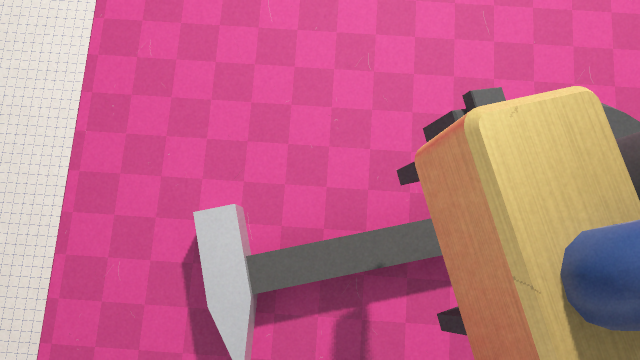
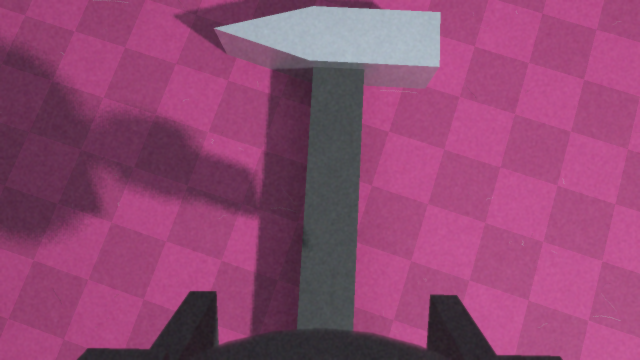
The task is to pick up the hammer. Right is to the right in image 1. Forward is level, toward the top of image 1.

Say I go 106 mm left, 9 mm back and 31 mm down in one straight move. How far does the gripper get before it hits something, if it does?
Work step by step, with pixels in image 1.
Path of the gripper's tip: (433, 243) to (247, 259)
Height above the table: 68 mm to 36 mm
Nothing is in the way.
Answer: All the way
